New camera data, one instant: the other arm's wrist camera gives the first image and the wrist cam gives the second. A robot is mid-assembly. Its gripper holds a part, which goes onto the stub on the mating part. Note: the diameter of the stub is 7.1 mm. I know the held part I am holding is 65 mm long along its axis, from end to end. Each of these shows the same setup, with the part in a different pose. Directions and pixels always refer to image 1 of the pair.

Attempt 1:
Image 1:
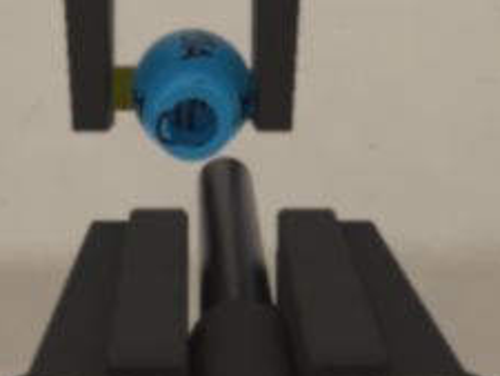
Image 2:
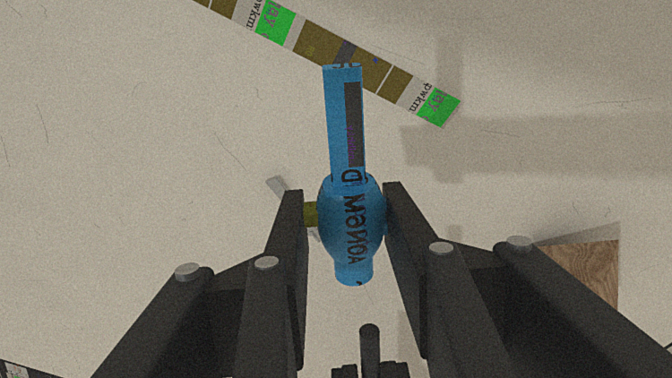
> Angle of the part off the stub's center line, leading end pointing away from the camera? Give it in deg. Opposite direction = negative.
0
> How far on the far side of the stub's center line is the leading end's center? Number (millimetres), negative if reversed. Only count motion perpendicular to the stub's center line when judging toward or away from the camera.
-1.1
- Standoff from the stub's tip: 27.0 mm

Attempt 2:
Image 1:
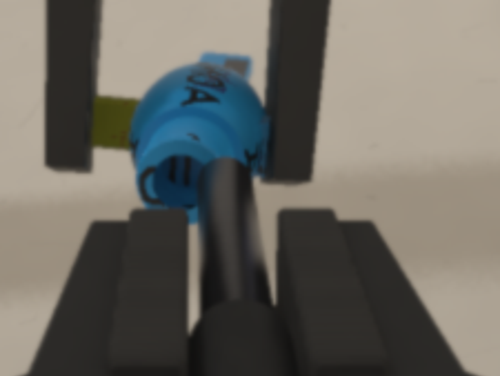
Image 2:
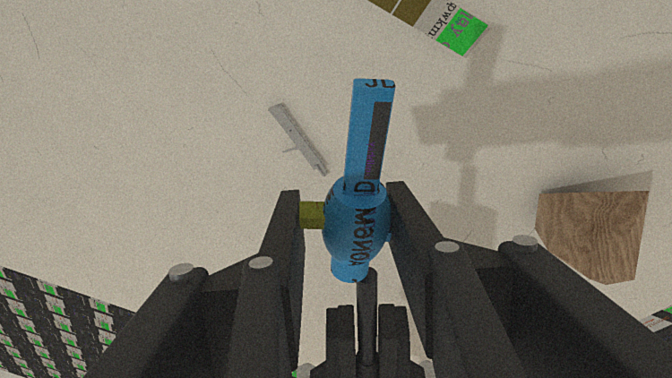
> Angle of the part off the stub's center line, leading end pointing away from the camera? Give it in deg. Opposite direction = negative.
2
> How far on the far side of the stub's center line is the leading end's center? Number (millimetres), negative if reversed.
0.5
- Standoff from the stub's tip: 2.6 mm

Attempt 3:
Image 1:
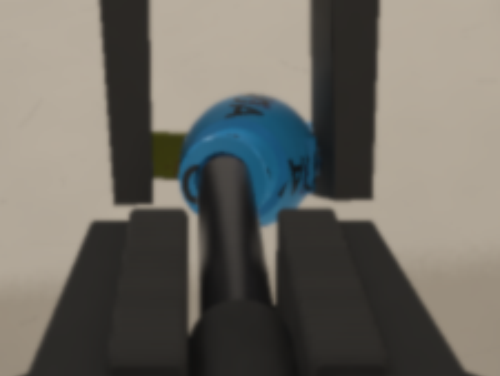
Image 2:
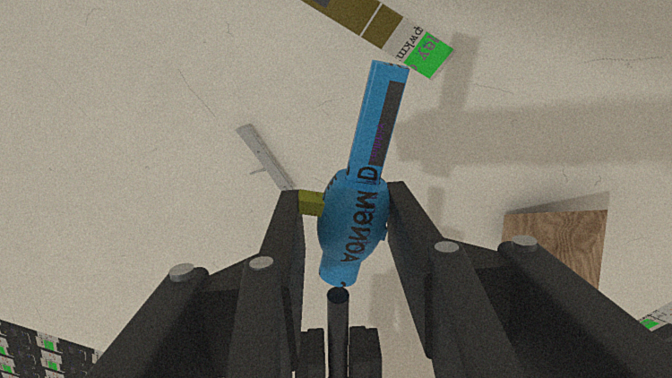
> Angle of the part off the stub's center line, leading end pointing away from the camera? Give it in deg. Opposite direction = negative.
-10
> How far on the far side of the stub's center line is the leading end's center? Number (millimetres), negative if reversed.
1.7
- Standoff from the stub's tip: 7.0 mm

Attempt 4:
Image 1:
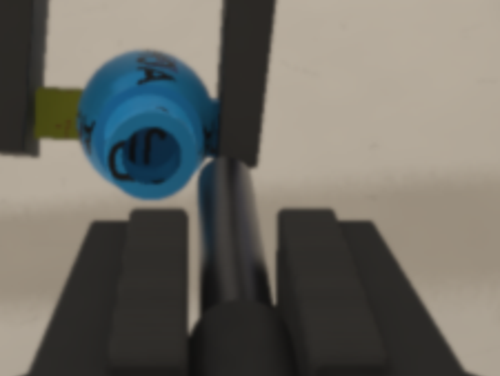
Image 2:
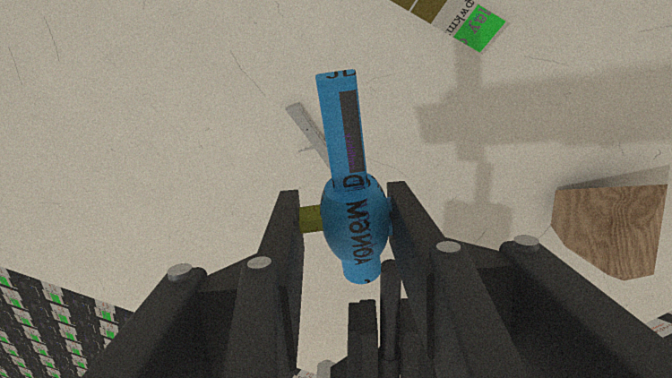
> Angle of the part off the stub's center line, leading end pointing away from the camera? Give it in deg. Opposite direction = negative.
-2
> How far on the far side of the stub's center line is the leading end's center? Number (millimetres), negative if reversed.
-2.9
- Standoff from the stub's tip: 2.3 mm
